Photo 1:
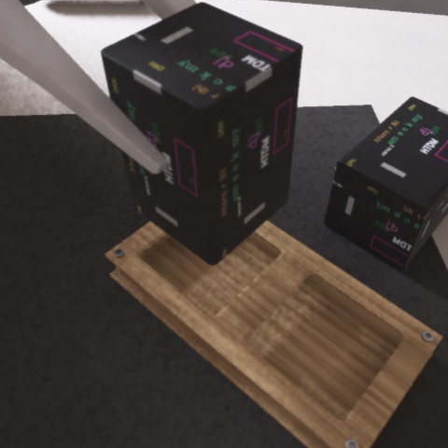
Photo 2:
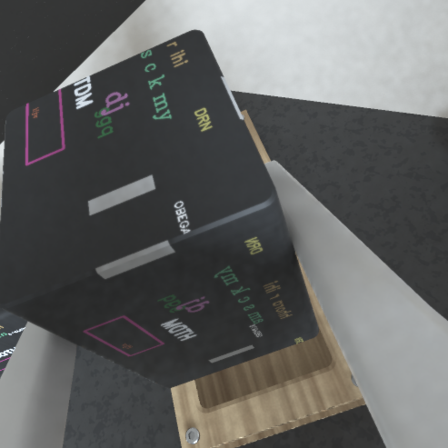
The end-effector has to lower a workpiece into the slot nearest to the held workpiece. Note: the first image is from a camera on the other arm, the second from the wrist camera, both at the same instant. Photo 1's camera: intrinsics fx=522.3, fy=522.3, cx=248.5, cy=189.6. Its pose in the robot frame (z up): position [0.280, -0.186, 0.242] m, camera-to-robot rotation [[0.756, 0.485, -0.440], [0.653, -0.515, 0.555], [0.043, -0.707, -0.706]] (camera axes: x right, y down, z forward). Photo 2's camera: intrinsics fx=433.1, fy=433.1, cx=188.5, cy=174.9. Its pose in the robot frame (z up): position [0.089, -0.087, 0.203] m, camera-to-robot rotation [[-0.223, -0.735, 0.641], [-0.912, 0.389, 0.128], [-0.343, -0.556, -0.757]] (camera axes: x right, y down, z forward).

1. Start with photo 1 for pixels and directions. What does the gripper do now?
It's lined up and straight, so slide it straight in.
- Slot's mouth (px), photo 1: (211, 252)
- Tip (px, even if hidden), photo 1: (211, 203)
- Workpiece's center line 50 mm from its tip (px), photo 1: (206, 121)
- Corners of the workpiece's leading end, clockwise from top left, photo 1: (132, 207), (209, 152), (288, 200), (213, 267)
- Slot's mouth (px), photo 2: (244, 319)
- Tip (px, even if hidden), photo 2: (218, 286)
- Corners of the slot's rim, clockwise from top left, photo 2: (172, 284), (282, 241), (334, 363), (200, 410)
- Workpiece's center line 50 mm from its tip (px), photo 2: (169, 222)
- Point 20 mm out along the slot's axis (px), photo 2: (232, 304)
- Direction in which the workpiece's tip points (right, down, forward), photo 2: [0.32, 0.55, 0.77]
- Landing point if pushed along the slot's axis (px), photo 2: (244, 319)
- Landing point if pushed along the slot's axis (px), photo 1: (211, 252)
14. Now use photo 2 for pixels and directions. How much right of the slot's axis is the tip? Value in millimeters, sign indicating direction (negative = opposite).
-0.1
